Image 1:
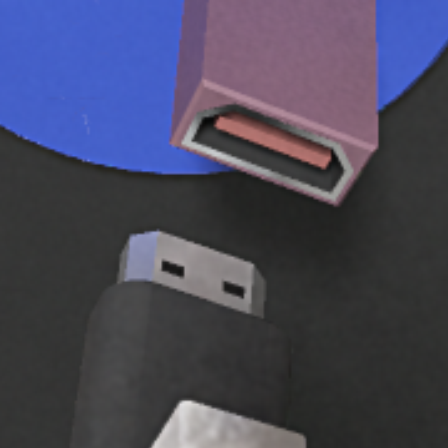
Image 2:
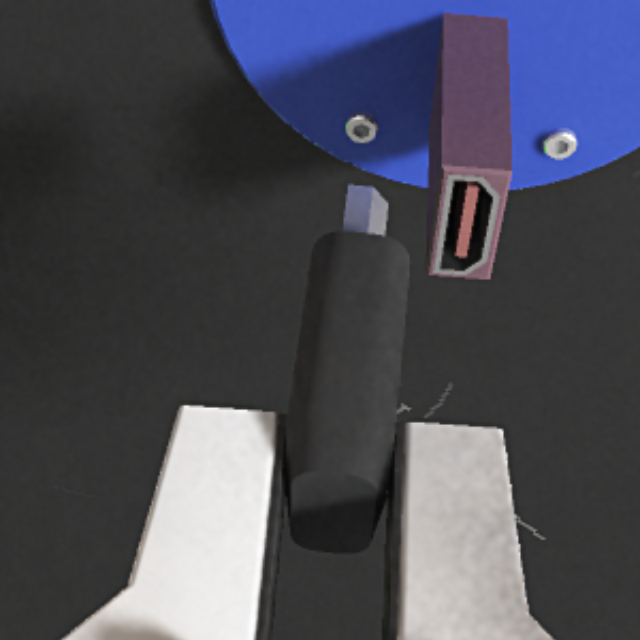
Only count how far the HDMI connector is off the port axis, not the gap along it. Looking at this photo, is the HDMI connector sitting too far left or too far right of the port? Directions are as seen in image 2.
It's sitting too far left.
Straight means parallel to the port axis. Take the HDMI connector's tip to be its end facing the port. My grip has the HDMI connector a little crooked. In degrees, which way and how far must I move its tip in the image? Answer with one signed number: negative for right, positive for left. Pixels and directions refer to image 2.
2°
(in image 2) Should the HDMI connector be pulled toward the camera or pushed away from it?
pushed
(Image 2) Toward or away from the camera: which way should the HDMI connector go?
Away from the camera
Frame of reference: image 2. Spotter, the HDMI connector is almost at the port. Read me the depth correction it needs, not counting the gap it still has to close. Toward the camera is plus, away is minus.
-3 mm
